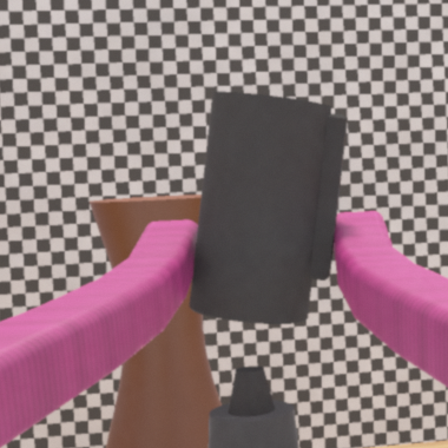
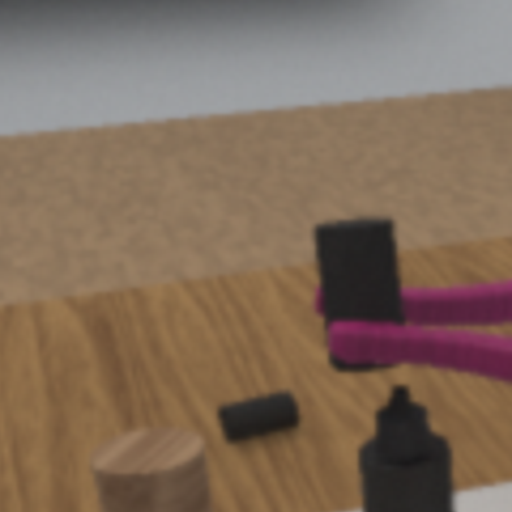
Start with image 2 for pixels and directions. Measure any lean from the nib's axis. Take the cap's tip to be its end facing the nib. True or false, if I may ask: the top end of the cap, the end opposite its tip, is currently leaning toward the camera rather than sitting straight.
False
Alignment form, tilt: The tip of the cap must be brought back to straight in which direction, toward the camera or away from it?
The tip must be brought back 9° away from the camera.
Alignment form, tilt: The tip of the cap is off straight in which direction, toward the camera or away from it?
The tip is off straight by 9° toward the camera.
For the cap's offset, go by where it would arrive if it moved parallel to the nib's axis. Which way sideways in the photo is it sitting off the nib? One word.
left
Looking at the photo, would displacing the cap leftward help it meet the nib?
No
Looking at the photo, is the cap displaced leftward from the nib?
Yes
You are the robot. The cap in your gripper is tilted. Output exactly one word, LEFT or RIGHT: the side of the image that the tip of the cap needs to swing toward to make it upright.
LEFT
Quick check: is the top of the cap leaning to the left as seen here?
Yes.
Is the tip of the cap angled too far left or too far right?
Too far right
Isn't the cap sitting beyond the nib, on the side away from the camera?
No
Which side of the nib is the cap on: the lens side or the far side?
the lens side
